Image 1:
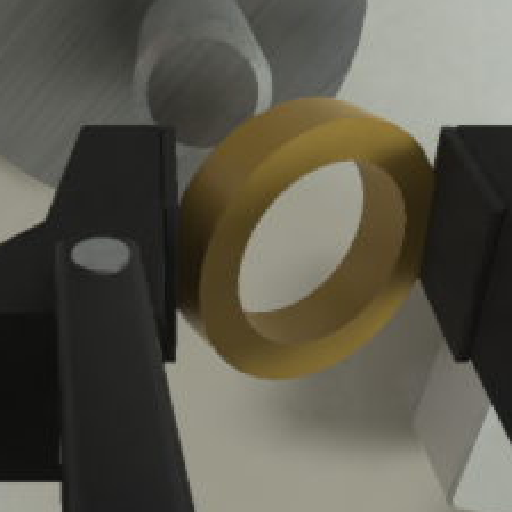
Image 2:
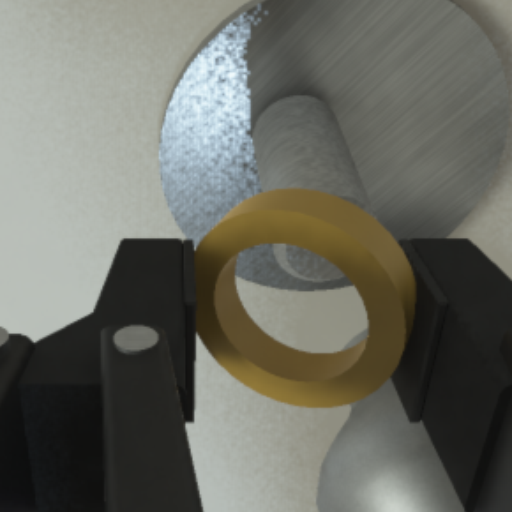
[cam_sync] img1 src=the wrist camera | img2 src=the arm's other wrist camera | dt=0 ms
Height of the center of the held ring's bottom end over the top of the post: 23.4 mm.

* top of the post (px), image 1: (202, 94)
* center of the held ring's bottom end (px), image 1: (286, 228)
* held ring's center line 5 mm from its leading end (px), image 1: (312, 247)
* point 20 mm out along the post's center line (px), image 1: (209, 136)
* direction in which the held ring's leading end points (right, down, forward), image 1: [-0.46, -0.42, 0.78]
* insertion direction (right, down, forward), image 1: [0.01, -0.37, 0.93]
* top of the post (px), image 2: (327, 247)
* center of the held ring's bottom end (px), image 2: (305, 289)
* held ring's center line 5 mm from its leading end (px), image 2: (293, 307)
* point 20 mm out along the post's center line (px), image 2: (350, 323)
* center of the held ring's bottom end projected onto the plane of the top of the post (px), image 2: (284, 200)
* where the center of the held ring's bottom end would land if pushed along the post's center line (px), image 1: (265, 164)

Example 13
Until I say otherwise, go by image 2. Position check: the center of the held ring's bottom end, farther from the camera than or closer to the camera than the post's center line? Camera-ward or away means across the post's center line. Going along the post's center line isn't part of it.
closer

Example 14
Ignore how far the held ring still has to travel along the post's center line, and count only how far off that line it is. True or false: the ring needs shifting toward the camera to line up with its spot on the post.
False

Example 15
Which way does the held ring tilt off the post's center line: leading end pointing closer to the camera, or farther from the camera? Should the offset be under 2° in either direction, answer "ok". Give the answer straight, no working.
farther

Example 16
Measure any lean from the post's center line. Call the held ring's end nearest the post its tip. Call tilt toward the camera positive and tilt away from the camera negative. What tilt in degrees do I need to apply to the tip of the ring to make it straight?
+16°
